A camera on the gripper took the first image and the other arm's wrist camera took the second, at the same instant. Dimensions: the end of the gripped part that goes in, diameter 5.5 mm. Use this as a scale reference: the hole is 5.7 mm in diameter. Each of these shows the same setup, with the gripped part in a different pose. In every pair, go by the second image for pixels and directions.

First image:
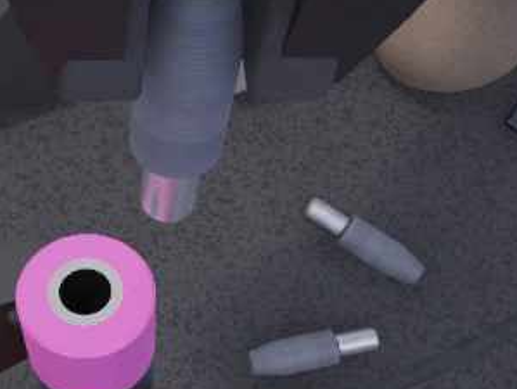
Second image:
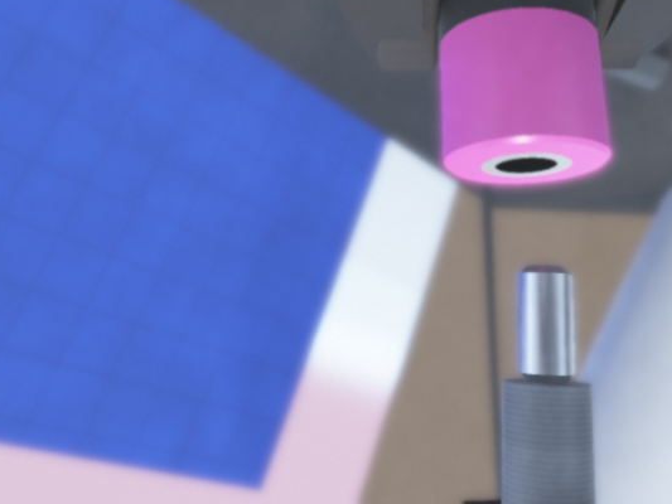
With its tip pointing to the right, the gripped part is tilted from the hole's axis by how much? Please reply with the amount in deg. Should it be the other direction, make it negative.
3
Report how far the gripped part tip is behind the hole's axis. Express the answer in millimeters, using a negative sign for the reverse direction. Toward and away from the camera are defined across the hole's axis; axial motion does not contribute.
10.5
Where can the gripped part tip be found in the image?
x=544, y=266
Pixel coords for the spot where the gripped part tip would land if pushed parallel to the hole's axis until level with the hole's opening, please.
x=538, y=190
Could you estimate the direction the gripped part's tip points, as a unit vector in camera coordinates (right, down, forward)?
[0.04, -0.96, 0.29]

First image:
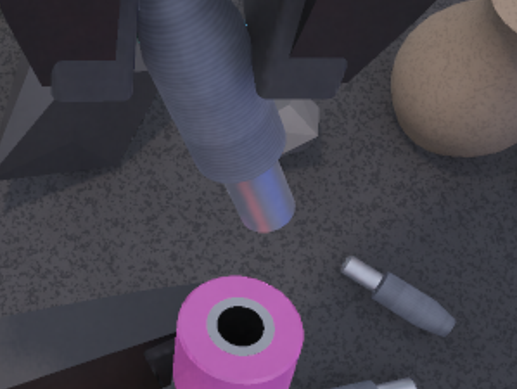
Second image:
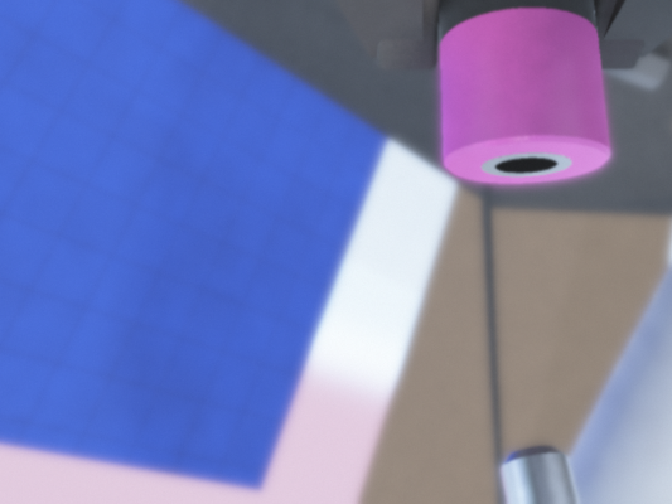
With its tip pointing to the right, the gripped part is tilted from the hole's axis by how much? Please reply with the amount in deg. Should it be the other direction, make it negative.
-10
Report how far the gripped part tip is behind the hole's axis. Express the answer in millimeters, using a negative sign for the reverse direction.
-0.3
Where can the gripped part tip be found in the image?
x=531, y=451
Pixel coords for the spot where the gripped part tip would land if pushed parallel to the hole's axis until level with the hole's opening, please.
x=512, y=165
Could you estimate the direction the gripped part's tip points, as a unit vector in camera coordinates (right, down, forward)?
[-0.14, -0.76, 0.64]

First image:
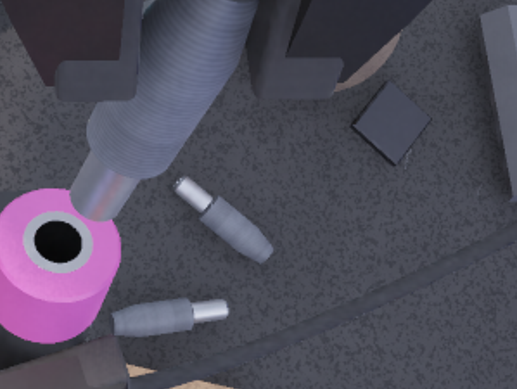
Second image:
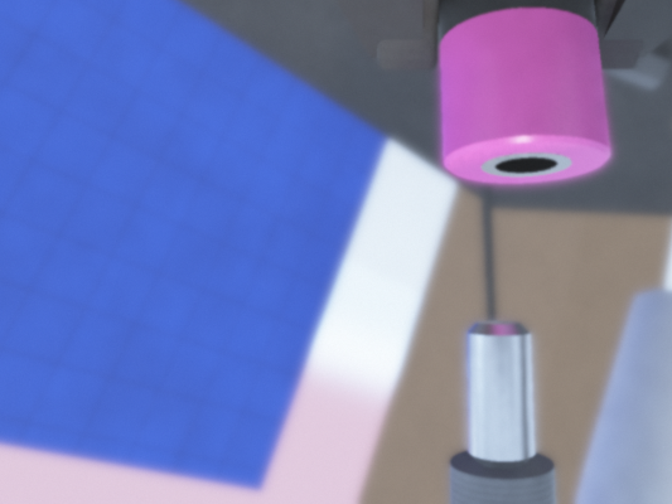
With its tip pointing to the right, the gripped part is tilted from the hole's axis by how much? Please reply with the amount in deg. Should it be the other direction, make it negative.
2
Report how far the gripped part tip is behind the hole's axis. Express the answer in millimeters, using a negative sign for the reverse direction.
0.1
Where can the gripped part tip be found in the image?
x=498, y=321
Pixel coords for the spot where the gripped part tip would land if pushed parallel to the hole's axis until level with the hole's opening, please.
x=490, y=167
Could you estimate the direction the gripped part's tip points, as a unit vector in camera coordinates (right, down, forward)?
[0.00, -0.98, 0.20]

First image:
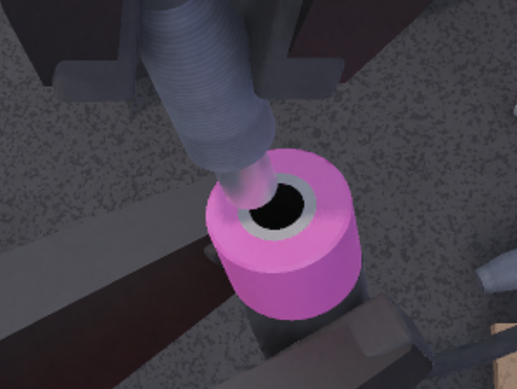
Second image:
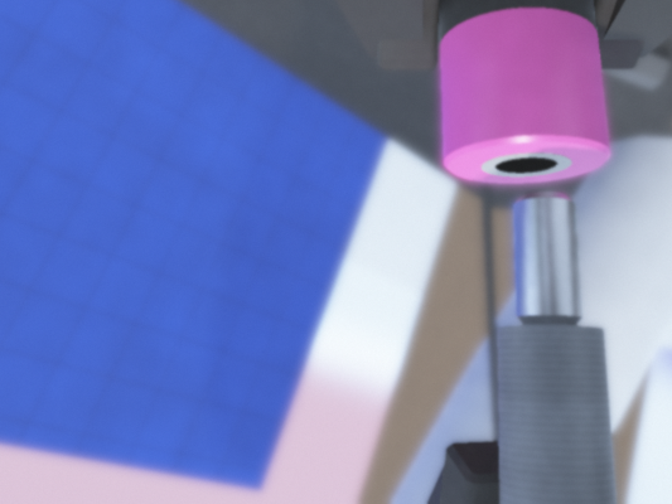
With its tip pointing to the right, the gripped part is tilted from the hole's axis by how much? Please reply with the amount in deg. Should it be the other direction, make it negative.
2
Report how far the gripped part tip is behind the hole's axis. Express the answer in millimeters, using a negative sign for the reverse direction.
-1.5
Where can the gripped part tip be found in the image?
x=543, y=196
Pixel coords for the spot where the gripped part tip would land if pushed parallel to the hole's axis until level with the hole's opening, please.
x=540, y=159
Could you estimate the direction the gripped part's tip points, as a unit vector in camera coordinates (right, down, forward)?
[0.02, -0.93, 0.36]

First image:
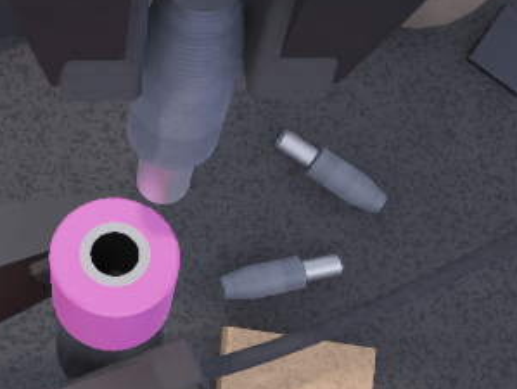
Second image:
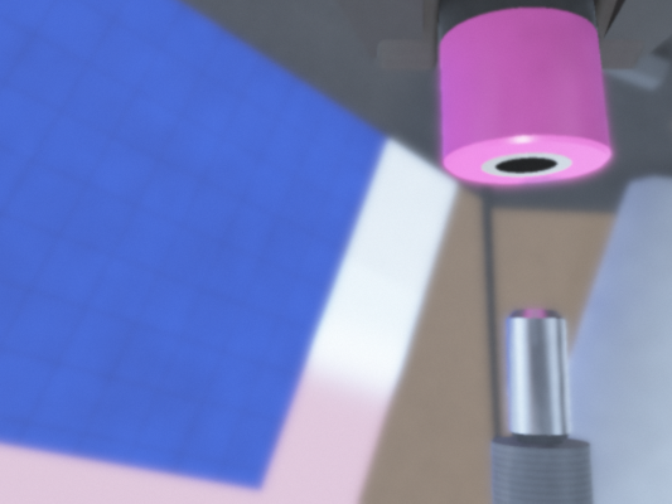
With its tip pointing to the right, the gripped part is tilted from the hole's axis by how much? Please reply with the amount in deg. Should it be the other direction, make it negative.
2
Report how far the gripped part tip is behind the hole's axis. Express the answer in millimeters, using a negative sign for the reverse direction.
5.1
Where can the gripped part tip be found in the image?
x=534, y=309
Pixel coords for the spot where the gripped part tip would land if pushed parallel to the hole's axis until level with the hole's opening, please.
x=525, y=178
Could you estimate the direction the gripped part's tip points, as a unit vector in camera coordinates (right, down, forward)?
[0.02, -0.95, 0.32]
